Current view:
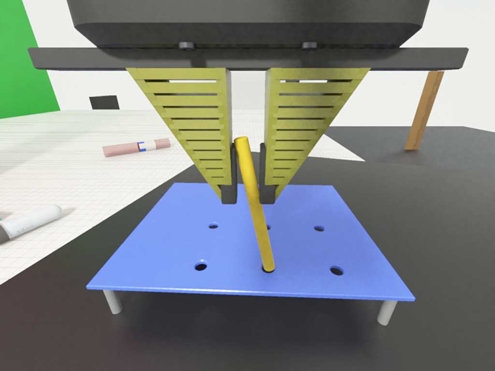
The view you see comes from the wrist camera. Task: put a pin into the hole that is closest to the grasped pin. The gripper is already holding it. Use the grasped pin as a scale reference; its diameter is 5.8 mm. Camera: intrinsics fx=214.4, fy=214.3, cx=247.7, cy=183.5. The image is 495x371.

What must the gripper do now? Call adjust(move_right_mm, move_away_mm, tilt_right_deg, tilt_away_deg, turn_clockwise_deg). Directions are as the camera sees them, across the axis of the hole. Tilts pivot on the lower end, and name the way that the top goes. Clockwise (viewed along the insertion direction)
adjust(-0.8, 0.6, 12, 1, 0)
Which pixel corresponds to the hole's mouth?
(268, 267)
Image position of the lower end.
(269, 267)
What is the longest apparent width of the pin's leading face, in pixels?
11
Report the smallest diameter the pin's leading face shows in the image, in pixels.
9
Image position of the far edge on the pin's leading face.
(269, 263)
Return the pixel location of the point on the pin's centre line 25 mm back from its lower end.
(260, 228)
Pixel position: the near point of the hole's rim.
(267, 272)
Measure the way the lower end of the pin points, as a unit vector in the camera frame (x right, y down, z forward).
[0.21, 0.89, 0.40]
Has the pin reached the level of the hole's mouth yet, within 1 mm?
yes
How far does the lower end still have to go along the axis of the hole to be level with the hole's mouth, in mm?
0.7 mm
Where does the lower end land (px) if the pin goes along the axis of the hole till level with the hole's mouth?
(269, 268)
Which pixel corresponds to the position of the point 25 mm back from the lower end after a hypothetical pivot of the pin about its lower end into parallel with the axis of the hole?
(271, 227)
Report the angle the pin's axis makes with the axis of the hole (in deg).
12
